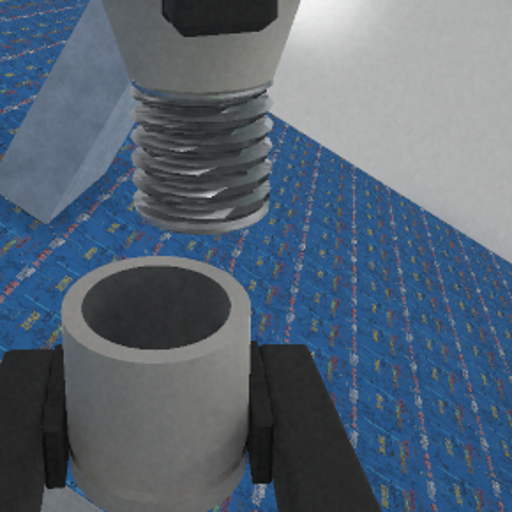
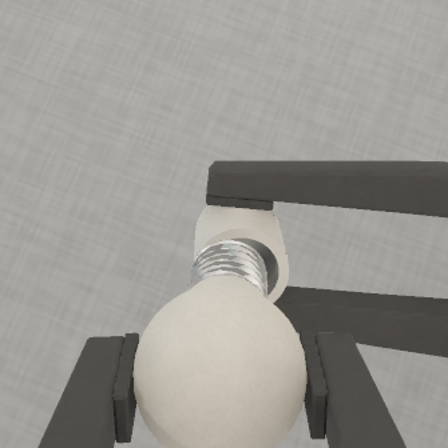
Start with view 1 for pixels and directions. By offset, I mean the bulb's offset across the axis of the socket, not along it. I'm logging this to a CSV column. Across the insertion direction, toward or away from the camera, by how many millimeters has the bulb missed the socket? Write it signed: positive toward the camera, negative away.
-3.9

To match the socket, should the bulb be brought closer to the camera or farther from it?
Closer

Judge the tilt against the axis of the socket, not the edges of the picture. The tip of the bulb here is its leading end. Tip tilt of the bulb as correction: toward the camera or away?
As correction, the tip should be tilted 4° away from the camera.

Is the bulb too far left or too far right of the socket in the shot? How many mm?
Right, 5.6 mm

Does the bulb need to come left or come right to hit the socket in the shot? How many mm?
Left, 5.6 mm

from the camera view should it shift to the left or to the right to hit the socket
to the left
